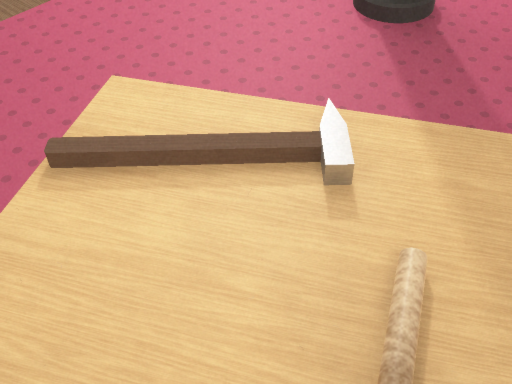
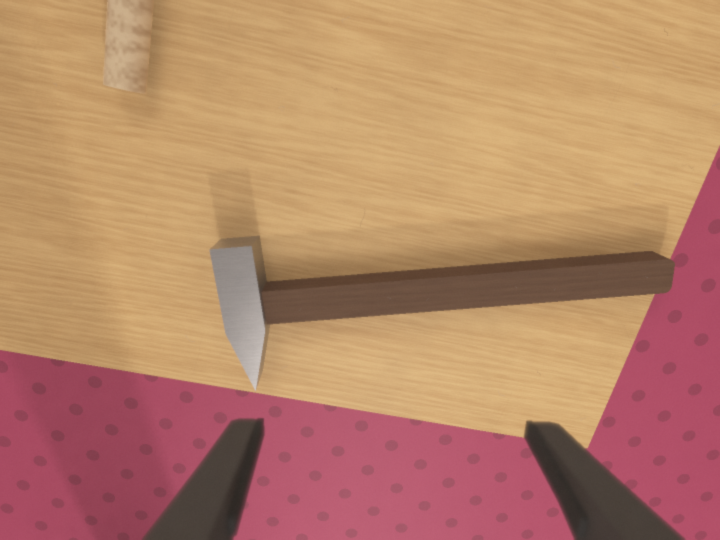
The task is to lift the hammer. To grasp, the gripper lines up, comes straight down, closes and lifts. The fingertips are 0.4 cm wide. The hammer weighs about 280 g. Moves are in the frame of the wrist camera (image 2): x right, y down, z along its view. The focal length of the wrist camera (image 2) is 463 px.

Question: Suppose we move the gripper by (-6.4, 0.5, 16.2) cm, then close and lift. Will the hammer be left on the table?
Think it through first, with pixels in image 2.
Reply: Open fingertips: (210, 338) and (309, 340)
Their height above the table: 1.0 cm
Way in: clear.
The fingers overlap it by 1.1 cm from their tips.
Width at the pads: 1.6 cm
Once gripped, the pads press on it about 15° from head-on.
Weight: about 280 g
Center of mass: (278, 299), 2.9 cm horizontally from the middle of where it's gripped
The pads can hold that.
Answer: No.
